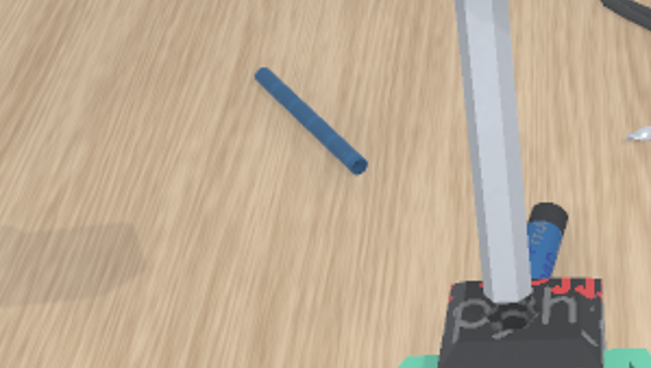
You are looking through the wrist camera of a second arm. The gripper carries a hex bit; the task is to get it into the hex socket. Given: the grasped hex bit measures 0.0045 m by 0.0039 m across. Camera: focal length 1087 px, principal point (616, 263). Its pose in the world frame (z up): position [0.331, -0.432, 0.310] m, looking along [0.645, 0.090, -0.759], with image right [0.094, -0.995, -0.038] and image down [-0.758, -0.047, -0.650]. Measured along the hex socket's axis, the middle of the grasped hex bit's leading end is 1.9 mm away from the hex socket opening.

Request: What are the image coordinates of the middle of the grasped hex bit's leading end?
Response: (508, 296)
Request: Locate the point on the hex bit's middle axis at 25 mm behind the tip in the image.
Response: (483, 27)
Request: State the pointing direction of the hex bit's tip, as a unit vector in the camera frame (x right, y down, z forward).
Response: [0.05, 0.93, 0.36]
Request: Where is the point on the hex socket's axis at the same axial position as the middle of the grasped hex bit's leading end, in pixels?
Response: (508, 296)
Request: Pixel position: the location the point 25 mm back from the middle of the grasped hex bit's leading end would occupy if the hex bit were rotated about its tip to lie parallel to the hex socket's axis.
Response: (477, 56)
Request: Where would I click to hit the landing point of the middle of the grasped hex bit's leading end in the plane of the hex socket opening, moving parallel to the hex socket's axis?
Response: (510, 311)
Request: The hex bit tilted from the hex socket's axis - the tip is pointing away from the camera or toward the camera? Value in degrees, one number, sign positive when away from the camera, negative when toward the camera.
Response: -17.1
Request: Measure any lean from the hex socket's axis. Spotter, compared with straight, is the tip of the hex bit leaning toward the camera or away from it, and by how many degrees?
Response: Toward the camera, 17.1°
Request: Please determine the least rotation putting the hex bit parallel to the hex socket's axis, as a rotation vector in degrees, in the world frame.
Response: [3, -17, 0]
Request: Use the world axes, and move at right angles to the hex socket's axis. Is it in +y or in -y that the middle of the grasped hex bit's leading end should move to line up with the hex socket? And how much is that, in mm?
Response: 0 mm
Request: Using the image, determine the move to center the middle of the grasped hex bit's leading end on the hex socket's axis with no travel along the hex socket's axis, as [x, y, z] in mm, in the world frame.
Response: [0.0, -0.1, 0.0]
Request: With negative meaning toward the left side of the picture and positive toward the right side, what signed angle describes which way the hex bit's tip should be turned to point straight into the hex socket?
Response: +1.9°
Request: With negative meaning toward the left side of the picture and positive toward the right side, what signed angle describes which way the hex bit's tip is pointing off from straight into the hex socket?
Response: -1.9°
